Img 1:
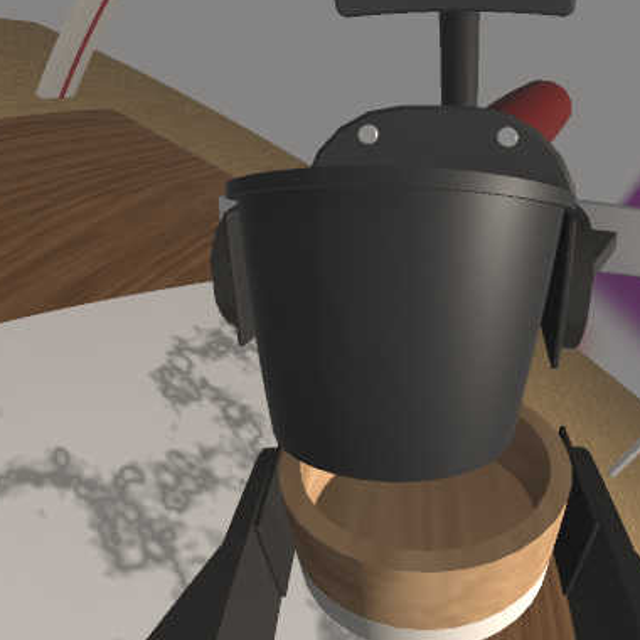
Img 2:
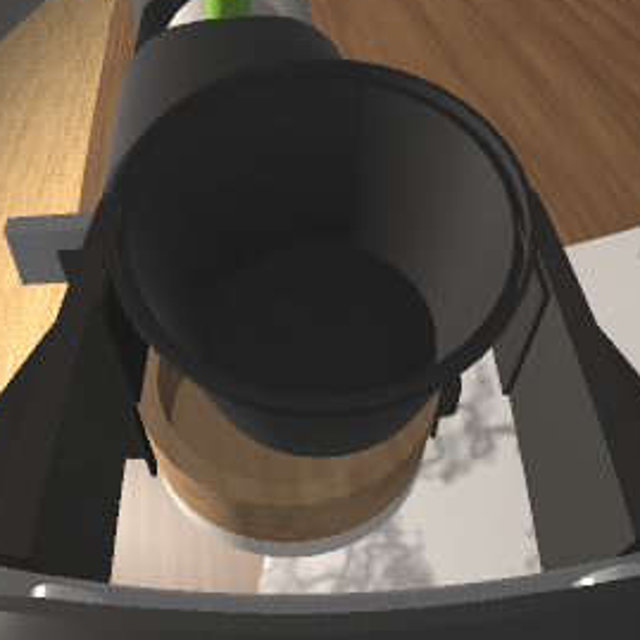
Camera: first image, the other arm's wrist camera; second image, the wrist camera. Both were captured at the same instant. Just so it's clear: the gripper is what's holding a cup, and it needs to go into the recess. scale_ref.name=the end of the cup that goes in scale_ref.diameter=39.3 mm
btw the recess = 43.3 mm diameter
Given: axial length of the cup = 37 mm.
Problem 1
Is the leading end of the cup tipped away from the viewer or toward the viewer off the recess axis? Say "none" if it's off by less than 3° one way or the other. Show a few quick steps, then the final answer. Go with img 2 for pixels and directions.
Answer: If it were straight, the cup would be seen about 38° from end-on
It's seen about 25° from end-on
Its rear end leans 38 - 25 = 13° toward the viewer, so its leading end points away from the viewer
Answer: away
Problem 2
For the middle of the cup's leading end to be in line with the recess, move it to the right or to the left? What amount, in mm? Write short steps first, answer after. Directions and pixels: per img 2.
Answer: Leading end at (320, 341), recess at (286, 368)
Gap along the axis ≈ 6.7 mm
Pushed straight in, it lands at (319, 365)
Its miss has a component of 33.3 px to the right
Scale that way ≈ 6.02 px/mm
Offset = 33.3 / 6.02 = 5.5 mm
Answer: 5.5 mm left
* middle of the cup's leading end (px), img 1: (392, 421)
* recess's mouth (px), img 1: (425, 453)
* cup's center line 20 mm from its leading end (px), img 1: (396, 300)
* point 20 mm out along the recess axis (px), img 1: (427, 349)
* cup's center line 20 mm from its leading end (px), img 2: (320, 278)
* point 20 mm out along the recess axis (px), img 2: (282, 289)
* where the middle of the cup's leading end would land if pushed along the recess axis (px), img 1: (393, 452)
